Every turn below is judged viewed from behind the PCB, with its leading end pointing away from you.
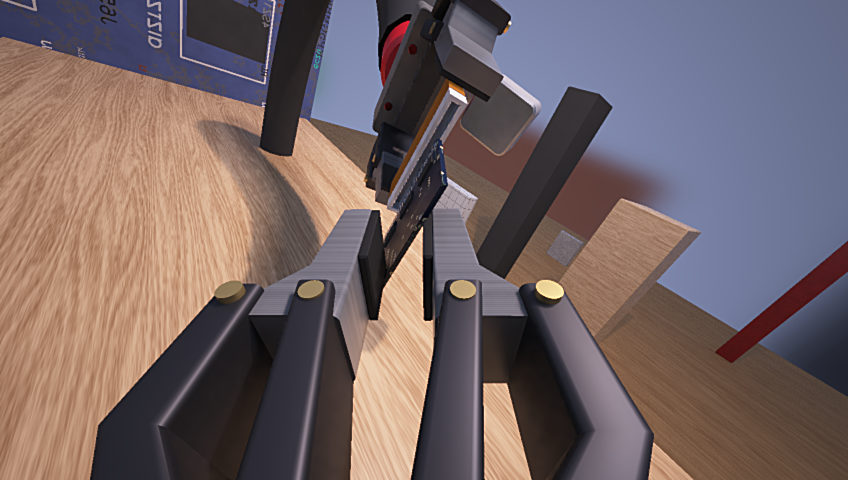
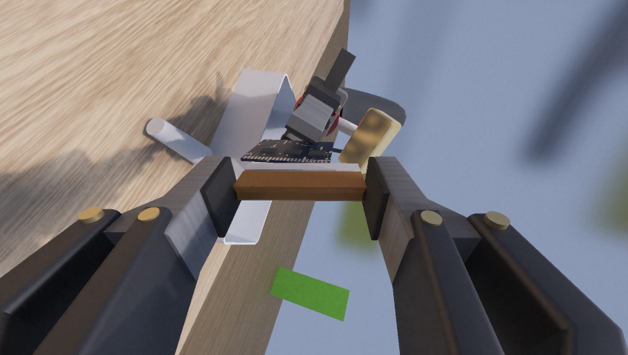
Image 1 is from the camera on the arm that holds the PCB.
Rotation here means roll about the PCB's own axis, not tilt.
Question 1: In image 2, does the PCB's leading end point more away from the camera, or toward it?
toward
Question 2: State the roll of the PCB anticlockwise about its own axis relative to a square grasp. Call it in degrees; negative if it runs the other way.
-29
